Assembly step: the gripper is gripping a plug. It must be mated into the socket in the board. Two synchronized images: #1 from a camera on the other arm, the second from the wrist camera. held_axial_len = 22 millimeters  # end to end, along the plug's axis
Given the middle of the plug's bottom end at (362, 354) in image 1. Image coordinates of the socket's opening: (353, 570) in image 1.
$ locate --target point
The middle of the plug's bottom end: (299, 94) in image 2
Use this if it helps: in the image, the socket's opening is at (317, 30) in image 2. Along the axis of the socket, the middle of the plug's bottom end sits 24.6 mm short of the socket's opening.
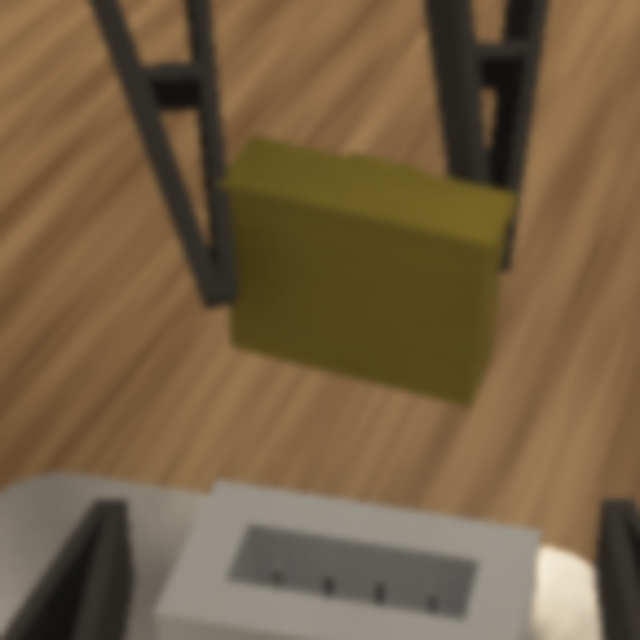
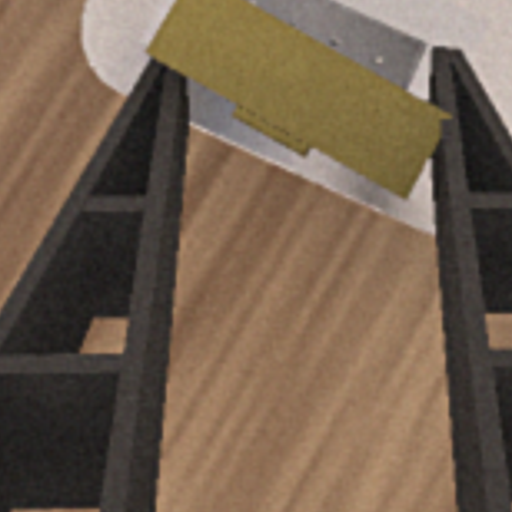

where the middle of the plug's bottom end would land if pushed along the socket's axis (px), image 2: (292, 93)
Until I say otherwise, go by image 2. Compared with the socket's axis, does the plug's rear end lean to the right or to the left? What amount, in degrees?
3° left
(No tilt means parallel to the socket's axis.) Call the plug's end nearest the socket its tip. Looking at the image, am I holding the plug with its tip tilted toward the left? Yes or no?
No
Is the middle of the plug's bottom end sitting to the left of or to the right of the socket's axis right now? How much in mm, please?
3 mm left
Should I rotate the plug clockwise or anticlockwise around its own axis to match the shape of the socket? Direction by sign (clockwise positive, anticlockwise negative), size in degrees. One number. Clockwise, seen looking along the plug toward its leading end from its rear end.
-5
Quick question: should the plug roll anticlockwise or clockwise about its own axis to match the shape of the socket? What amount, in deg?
5° anticlockwise
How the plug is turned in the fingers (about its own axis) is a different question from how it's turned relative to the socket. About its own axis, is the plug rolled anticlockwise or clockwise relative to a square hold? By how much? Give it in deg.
29° clockwise
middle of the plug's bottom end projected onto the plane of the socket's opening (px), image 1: (367, 516)
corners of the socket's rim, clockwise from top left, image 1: (249, 523), (479, 560), (464, 620), (224, 580)
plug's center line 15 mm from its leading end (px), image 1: (366, 245)
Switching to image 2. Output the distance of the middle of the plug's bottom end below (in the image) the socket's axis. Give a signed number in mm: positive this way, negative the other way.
8
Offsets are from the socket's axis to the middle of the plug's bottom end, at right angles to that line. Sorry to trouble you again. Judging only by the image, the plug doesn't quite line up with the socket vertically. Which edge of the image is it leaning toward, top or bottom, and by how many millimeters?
Bottom, 8 mm
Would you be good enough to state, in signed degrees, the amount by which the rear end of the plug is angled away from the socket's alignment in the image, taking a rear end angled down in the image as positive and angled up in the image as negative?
-3°
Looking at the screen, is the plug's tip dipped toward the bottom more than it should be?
Yes
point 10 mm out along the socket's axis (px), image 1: (350, 507)
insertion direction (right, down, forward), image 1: [0.00, 0.81, 0.59]
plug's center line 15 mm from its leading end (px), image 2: (298, 87)
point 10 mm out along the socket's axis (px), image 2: (321, 27)
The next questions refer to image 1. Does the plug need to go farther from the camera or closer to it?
Closer to the camera, by 8 mm.
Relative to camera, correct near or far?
Near
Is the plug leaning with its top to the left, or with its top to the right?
Top to the right
